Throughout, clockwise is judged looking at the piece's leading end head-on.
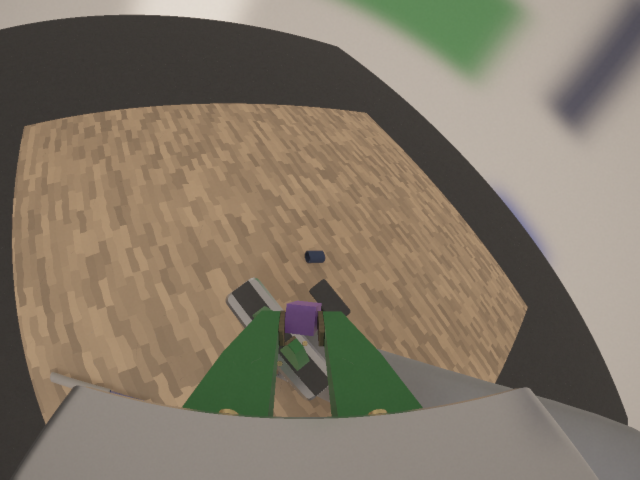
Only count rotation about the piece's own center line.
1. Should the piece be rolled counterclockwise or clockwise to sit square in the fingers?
Clockwise
